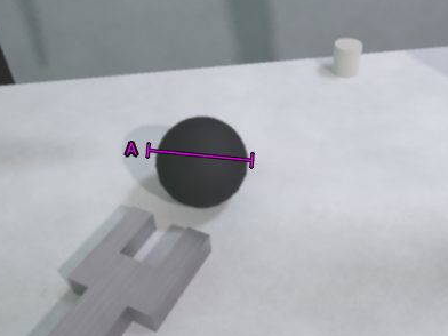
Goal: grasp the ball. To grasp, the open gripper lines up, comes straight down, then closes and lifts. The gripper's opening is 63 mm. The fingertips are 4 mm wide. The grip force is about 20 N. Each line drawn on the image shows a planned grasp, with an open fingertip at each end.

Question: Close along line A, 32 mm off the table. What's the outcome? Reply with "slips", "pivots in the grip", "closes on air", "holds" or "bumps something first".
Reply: holds
